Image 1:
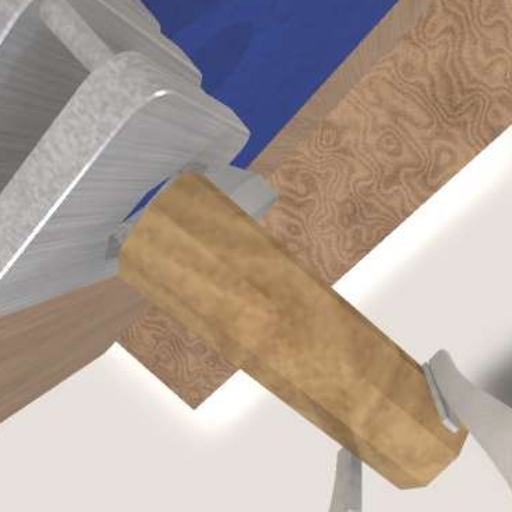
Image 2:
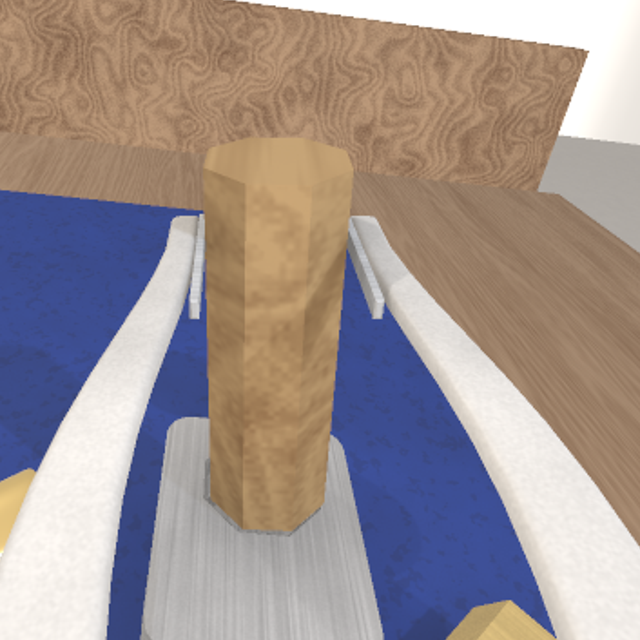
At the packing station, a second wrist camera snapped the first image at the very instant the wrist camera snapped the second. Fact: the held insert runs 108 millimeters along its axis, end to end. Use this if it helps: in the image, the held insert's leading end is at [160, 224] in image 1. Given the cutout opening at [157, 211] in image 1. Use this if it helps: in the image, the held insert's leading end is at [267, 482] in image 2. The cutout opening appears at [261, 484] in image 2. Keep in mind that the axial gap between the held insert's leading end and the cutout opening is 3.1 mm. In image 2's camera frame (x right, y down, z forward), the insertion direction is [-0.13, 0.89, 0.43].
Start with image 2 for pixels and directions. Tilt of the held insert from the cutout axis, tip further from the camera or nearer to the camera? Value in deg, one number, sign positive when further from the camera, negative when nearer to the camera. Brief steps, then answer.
If it were straight, the held insert would be seen about 43° from end-on
It's seen about 42° from end-on
Its back end leans 43 - 42 = 1° nearer to the camera, so its tip points further from the camera
=> 1
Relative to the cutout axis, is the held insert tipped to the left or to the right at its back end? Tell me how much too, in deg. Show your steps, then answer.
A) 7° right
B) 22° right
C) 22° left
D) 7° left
Tip at [267, 482]
50 mm back along its center line: [271, 354]
If it were straight, that would be at [294, 356]
The difference has a component of 23.1 px to the left
At about 3.55 px/mm, that's 23.1 / 3.55 = 6.5 mm
Its back end leans asin(6.5 / 50) = 7° that way, so its tip points to the right
=> D
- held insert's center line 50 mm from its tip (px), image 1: [300, 338]
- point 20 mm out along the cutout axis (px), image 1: [210, 267]
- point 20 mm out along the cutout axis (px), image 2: [271, 437]
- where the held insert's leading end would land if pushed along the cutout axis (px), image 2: [265, 489]
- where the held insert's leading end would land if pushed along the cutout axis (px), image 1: [151, 215]
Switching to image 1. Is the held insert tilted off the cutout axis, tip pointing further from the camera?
yes
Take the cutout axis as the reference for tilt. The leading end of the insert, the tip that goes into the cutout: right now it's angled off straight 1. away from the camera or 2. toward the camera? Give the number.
1
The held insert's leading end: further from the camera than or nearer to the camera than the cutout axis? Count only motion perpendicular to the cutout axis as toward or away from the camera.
nearer
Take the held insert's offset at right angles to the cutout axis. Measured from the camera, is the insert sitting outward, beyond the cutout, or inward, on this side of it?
Inward
